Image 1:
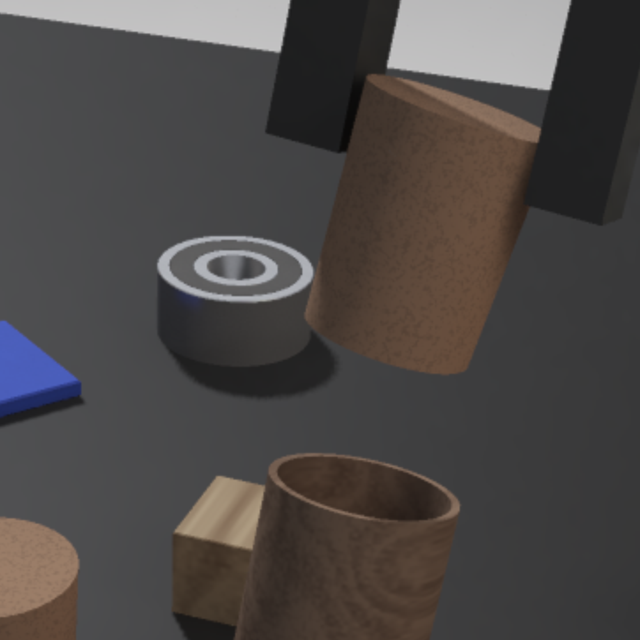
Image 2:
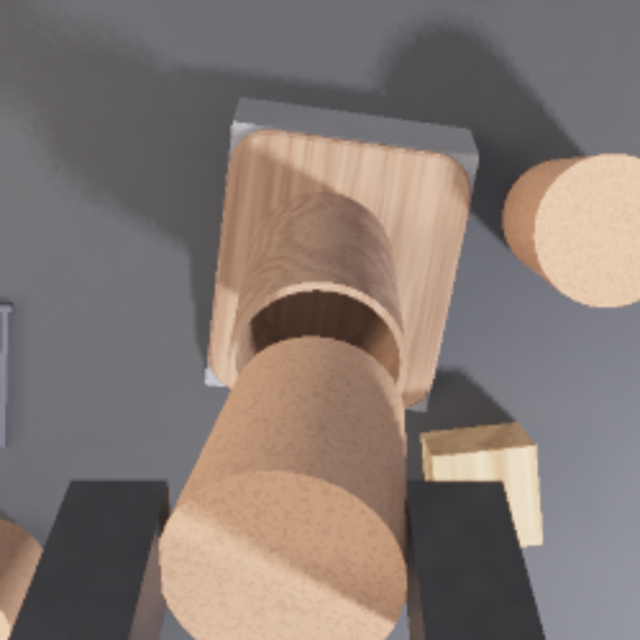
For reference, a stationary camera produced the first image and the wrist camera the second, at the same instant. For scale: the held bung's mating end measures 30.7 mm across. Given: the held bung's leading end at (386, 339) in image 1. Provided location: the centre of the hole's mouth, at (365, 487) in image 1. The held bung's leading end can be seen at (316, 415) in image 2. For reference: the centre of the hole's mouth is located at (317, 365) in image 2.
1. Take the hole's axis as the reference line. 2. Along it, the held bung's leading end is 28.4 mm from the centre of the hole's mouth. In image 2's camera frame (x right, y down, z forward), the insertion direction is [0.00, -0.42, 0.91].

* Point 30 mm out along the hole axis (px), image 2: (316, 449)
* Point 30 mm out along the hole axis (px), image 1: (400, 326)
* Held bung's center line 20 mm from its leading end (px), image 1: (422, 230)
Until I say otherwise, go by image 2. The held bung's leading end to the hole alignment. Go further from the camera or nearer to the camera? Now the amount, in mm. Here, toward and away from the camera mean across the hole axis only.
5.5 mm further
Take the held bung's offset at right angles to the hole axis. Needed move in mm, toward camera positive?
-5.5 mm
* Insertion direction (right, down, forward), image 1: [-0.23, 0.93, 0.27]
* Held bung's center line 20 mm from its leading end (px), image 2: (301, 484)
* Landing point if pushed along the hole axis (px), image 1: (353, 494)
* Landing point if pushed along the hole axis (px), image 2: (318, 339)
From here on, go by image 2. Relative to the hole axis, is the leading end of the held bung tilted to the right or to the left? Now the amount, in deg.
5.9 degrees right
